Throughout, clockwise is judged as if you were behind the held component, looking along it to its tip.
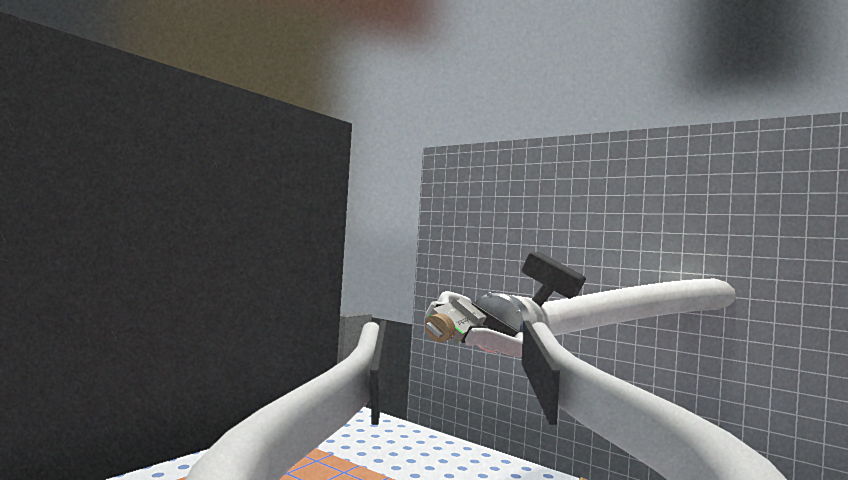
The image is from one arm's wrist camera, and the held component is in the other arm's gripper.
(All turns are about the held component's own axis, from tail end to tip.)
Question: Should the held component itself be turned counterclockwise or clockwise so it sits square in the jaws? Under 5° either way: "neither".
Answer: clockwise

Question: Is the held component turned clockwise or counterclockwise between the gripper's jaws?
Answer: counterclockwise

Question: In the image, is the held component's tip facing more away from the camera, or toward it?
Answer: toward
